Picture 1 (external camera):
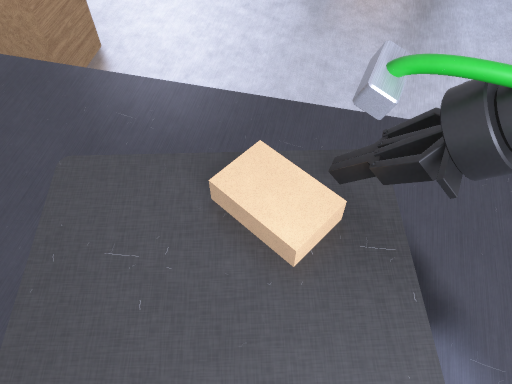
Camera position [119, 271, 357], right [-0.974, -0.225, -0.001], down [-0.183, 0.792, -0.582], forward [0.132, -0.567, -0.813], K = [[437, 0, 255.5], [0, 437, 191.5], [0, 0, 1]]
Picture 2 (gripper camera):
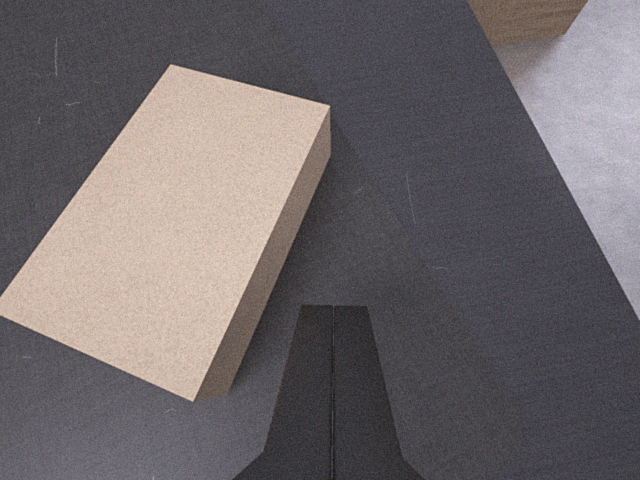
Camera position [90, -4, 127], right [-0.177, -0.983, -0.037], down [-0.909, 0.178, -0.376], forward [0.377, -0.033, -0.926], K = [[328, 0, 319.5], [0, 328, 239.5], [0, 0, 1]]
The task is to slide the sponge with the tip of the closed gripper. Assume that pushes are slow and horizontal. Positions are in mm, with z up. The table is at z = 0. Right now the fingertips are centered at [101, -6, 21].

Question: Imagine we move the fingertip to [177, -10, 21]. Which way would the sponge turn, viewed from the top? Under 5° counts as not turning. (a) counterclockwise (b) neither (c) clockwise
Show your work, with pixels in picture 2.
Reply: The push goes from [333, 331] to [305, 138].
In picture 2, it goes mostly up.
The center of mass is at [196, 216]. Projected to the push's height, it's at [190, 209].
The push's line passes right of the center of mass.
Pushing up, right of the center of mass, turns it counterclockwise.
Answer: a
